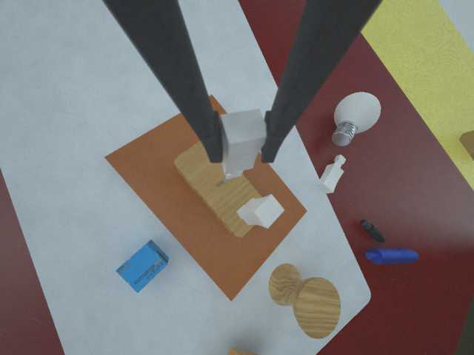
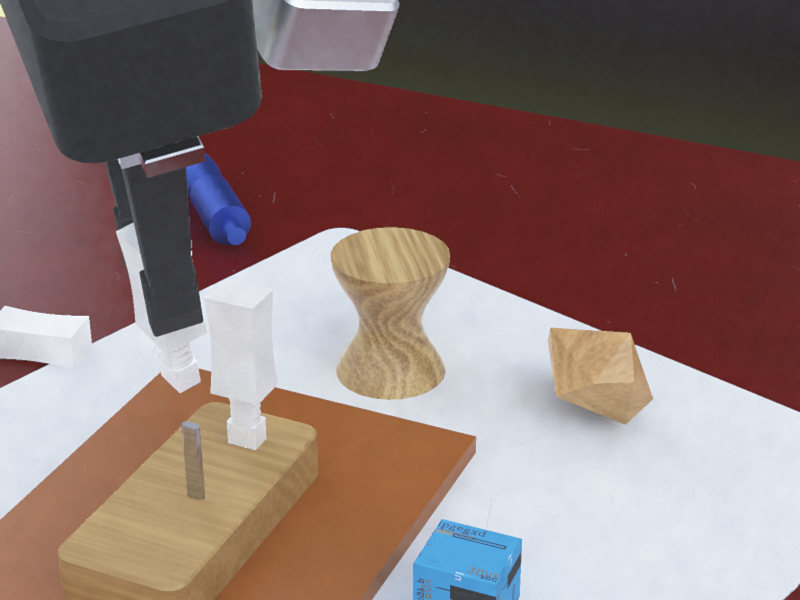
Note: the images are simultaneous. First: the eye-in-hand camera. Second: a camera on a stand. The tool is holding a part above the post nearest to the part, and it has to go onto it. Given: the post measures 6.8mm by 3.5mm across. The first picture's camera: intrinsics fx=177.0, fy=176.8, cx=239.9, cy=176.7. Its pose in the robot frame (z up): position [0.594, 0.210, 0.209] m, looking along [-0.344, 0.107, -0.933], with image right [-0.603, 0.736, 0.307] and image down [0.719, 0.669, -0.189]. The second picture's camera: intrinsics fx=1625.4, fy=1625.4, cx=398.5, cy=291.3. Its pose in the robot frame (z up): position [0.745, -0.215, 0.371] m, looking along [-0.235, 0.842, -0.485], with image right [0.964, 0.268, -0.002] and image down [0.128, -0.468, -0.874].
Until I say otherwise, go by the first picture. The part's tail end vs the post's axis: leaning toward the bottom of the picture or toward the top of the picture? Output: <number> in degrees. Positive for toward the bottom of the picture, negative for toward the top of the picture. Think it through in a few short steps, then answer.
Leading end at [232, 172]
50 mm back along its center line: [241, 140]
If it were straight, that would be at [257, 152]
The difference has a component of 11.6 px toward the top of the picture
At about 1.78 px/mm, that's 11.6 / 1.78 = 6.5 mm
Its tail end leans asin(6.5 / 50) = 7° that way, so its leading end points toward the bottom of the picture
Answer: -7
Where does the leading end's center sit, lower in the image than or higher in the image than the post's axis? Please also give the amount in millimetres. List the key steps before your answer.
Leading end at [232, 172], post at [225, 179]
Gap along the axis ≈ 19.0 mm
Pushed straight on, it lands at [226, 177]
Its miss has a component of 2.1 px toward the top of the picture
Scale that way ≈ 1.1 px/mm
Offset = 2.1 / 1.1 = 1.9 mm
Answer: higher, 1.9 mm
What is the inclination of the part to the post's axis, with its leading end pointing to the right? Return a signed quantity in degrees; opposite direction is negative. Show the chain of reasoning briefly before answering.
Leading end at [232, 172]
50 mm back along its center line: [241, 140]
If it were straight, that would be at [257, 152]
The difference has a component of 15.6 px to the left
At about 1.78 px/mm, that's 15.6 / 1.78 = 8.8 mm
Its tail end leans asin(8.8 / 50) = 10° that way, so its leading end points to the right
Answer: 10
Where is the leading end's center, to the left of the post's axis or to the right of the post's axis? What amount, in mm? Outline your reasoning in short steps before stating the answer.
Leading end at [232, 172], post at [225, 179]
Gap along the axis ≈ 19.0 mm
Pushed straight on, it lands at [226, 177]
Its miss has a component of 0.9 px to the right
Scale that way ≈ 1.09 px/mm
Offset = 0.9 / 1.09 = 0.8 mm
Answer: right, 0.8 mm
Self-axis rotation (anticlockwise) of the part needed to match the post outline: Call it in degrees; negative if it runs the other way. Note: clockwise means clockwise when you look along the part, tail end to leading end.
27
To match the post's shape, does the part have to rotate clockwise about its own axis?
no
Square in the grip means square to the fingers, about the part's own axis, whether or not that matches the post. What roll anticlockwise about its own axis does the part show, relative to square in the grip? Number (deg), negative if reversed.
17
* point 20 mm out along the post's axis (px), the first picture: [231, 174]
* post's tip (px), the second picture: [190, 425]
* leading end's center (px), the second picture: [181, 378]
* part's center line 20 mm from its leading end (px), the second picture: [172, 335]
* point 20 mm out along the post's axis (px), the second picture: [187, 376]
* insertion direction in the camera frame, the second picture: [0.00, 0.87, 0.49]
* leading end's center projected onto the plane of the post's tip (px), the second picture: [184, 425]
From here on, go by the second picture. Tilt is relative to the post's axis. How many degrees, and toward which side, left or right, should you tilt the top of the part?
5 degrees, right
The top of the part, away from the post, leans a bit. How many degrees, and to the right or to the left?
5° to the left
